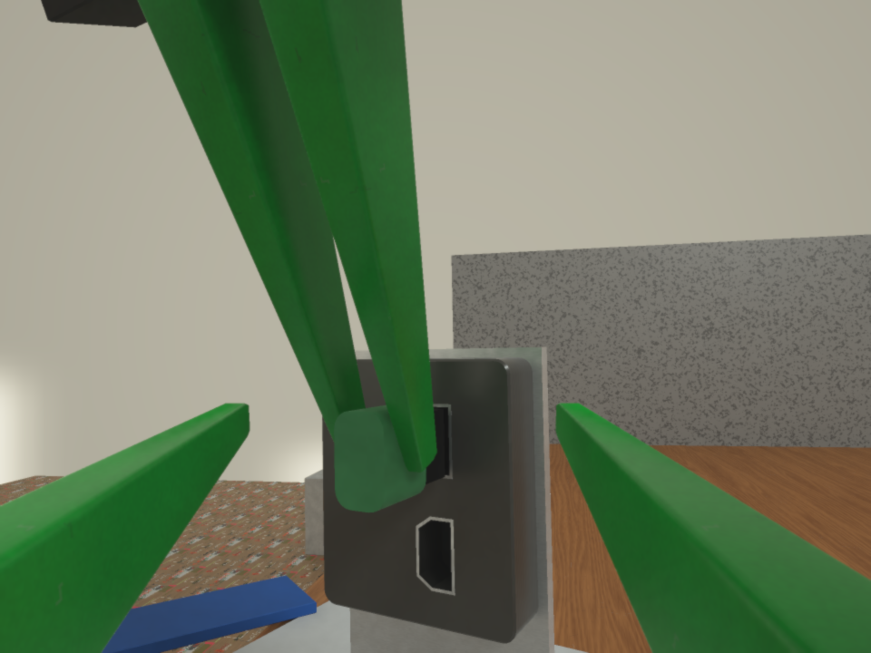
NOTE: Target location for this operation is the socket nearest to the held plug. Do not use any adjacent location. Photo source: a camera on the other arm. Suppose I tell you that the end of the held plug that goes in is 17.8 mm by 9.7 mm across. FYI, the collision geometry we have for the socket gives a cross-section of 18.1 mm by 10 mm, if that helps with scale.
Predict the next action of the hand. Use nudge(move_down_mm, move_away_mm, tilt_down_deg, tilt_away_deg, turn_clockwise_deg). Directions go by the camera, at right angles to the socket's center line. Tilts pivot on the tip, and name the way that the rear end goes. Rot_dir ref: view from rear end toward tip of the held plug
nudge(-0.1, 0.0, 0, 0, 0)

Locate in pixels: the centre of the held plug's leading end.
x=428, y=441

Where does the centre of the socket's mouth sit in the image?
x=432, y=440

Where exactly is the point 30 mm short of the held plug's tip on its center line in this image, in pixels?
x=362, y=460

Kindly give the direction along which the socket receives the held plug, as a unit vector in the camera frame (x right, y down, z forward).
[0.49, 0.02, 0.87]

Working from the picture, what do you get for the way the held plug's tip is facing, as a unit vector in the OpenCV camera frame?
[0.49, 0.02, 0.87]

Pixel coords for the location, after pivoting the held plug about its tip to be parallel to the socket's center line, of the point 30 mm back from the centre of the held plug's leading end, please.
x=362, y=460

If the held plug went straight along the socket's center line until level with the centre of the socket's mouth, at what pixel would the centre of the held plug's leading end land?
x=432, y=440
